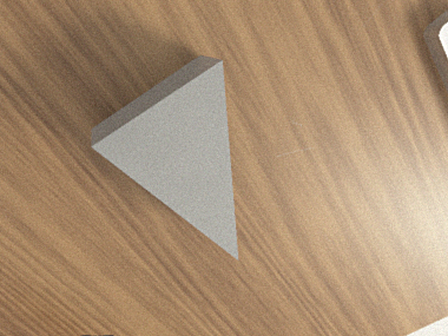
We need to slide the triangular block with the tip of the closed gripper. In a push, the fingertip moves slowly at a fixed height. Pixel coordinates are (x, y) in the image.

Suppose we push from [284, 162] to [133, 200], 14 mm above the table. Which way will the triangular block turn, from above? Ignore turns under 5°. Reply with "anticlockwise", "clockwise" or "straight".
clockwise
